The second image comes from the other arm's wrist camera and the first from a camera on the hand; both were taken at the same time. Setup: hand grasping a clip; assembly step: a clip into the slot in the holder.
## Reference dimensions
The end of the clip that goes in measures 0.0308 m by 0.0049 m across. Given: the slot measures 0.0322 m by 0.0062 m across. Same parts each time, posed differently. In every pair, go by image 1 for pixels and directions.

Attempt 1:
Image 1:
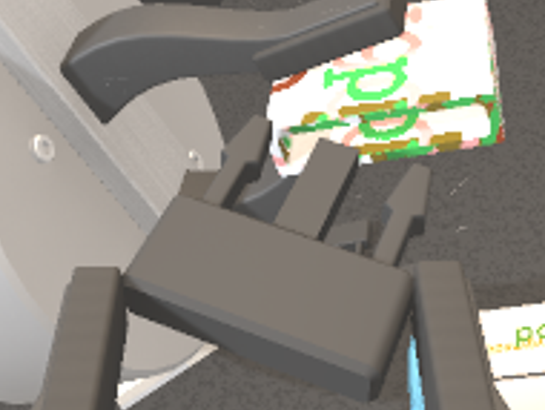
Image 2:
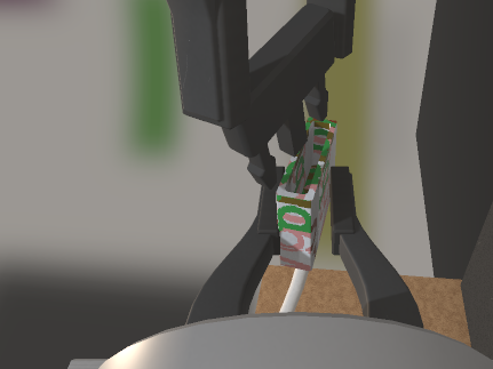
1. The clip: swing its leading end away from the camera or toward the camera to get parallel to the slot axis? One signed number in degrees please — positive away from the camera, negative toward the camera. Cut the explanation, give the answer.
5
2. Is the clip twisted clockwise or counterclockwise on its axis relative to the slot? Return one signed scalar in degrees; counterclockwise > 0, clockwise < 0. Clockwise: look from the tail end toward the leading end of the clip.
-20
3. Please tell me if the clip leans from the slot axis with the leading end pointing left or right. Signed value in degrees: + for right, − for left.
16
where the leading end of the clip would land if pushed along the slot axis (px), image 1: [342, 125]

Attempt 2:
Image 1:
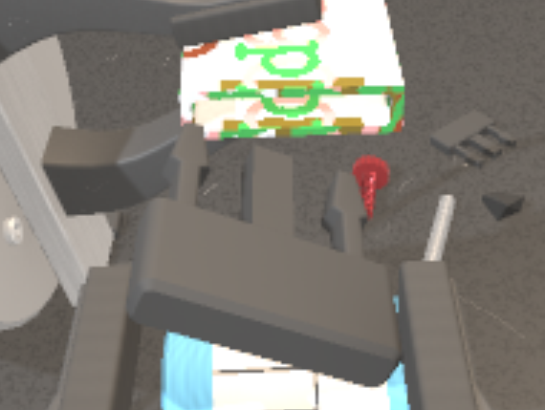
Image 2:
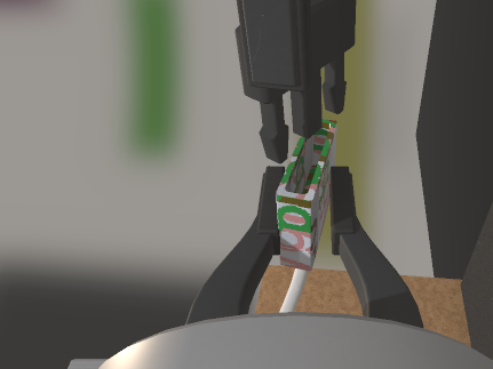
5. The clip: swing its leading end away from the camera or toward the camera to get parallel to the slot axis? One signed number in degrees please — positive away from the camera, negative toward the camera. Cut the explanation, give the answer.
-2
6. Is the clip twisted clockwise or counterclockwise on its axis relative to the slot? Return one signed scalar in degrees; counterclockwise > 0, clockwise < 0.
-24
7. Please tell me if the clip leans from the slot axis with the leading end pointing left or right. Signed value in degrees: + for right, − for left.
2
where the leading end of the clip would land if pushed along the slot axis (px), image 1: [265, 115]

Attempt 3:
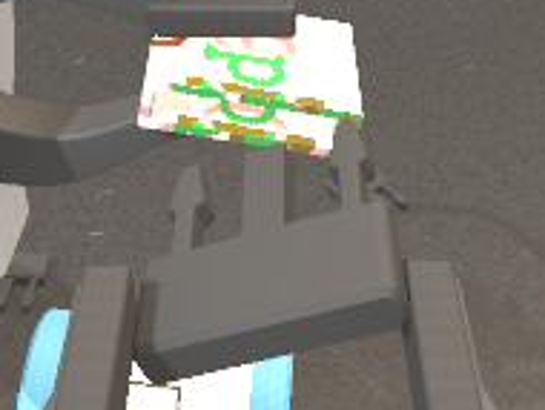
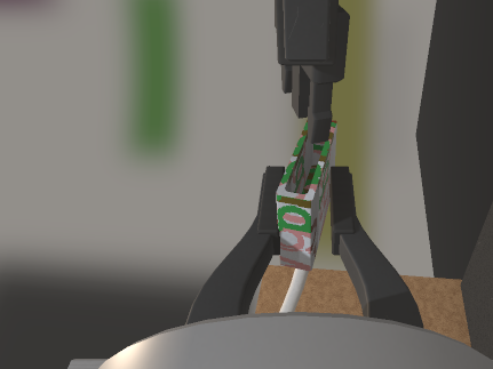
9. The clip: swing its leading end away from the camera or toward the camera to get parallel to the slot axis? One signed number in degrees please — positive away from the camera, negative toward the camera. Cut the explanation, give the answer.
2
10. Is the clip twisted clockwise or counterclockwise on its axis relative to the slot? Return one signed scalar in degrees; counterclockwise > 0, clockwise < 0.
32
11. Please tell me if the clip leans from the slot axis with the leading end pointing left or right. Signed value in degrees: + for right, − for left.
1
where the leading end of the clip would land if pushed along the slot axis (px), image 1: [270, 109]

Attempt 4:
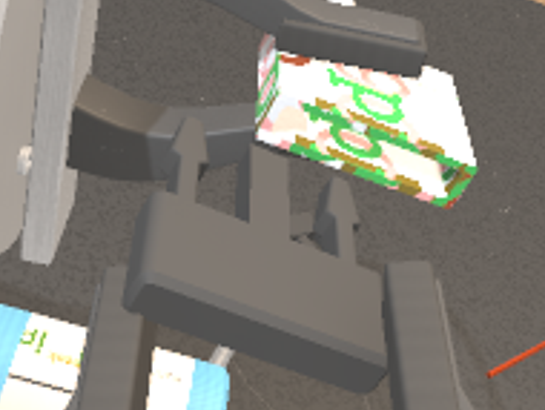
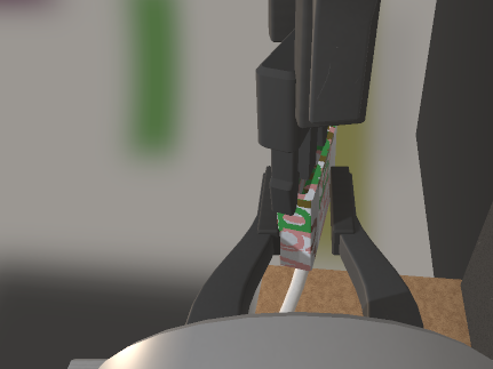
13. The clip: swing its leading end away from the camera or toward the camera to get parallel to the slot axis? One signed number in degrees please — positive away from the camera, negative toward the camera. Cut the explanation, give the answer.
2
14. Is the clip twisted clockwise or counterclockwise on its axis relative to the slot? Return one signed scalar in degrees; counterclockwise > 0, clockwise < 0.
-3
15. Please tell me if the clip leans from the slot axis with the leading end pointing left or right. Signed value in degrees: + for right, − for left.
0
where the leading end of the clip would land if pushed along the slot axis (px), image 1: [263, 126]
